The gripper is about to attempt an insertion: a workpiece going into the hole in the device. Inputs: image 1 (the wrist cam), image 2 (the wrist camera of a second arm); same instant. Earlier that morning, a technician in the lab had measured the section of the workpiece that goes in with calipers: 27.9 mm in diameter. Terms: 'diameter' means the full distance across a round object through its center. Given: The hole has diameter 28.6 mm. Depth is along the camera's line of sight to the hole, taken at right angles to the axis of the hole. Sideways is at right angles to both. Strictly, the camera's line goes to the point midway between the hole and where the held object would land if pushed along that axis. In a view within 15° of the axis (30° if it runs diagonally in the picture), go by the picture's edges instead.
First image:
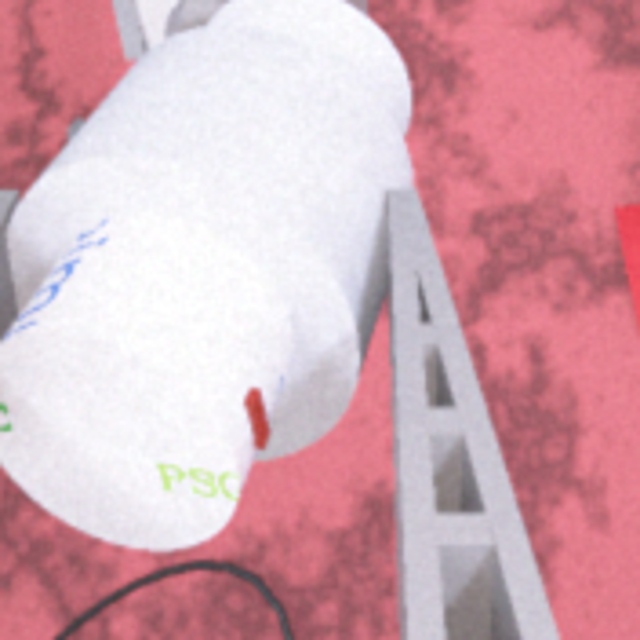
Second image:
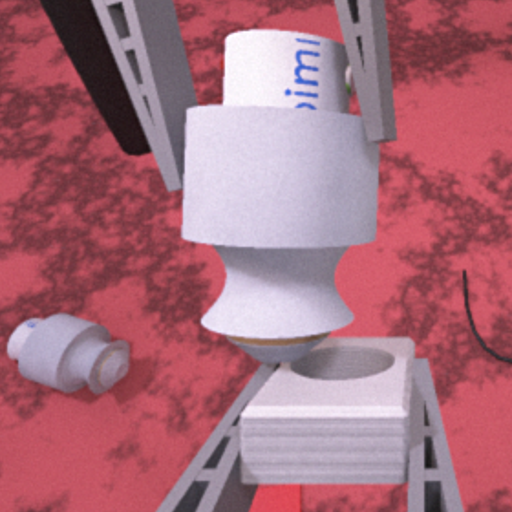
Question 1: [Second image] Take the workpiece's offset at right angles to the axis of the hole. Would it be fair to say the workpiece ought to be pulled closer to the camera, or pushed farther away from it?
pulled
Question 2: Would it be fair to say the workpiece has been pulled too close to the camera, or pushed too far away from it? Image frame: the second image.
pushed
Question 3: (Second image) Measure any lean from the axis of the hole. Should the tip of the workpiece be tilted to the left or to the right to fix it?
The tip should be tilted to the right.
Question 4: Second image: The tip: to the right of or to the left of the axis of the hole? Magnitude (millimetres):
Left, 17.3 mm
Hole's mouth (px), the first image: [233, 51]
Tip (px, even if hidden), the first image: [318, 55]
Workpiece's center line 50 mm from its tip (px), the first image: [217, 239]
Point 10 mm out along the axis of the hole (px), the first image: [215, 80]
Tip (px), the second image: [278, 355]
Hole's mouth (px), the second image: [343, 361]
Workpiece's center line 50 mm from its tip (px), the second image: [285, 173]
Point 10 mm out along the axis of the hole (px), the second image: [343, 325]
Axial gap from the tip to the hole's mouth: 1.6 mm
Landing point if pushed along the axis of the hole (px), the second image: [278, 361]
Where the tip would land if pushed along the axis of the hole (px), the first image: [321, 51]
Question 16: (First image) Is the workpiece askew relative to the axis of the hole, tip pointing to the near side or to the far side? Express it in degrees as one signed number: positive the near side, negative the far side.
1
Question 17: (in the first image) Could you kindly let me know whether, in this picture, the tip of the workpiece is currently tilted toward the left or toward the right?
The tip is tilted toward the right.
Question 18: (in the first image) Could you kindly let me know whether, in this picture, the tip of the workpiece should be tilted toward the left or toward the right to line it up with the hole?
The tip should be tilted toward the left.
